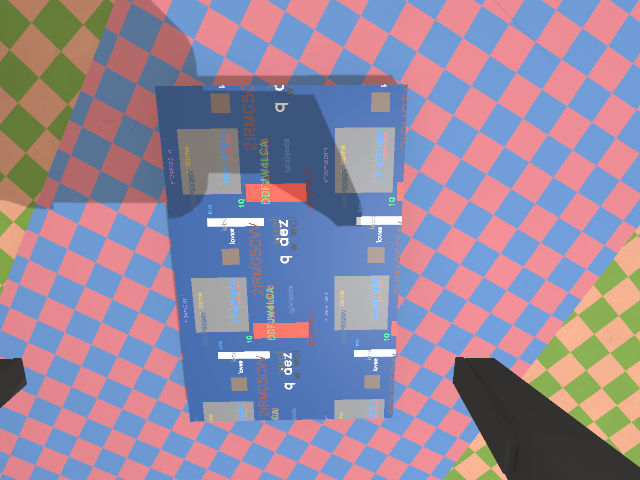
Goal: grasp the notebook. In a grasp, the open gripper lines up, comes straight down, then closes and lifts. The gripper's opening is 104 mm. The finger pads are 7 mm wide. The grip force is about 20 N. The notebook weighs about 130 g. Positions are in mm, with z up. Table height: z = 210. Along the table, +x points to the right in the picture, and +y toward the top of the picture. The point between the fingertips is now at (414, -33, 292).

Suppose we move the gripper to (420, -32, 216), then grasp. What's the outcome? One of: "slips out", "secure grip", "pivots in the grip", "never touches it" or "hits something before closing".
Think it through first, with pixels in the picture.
Open fingertips: (164, 265) and (410, 266)
Their height above the table: 6 mm
Way in: clear.
The fingers overlap it by 6 mm from their tips.
Width at the pads: 91 mm
Once gripped, the pads press on it head-on.
Weight: about 130 g
Center of mass: (288, 266), 2 mm horizontally from the middle of where it's gripped
The pads can hold that.
Answer: secure grip
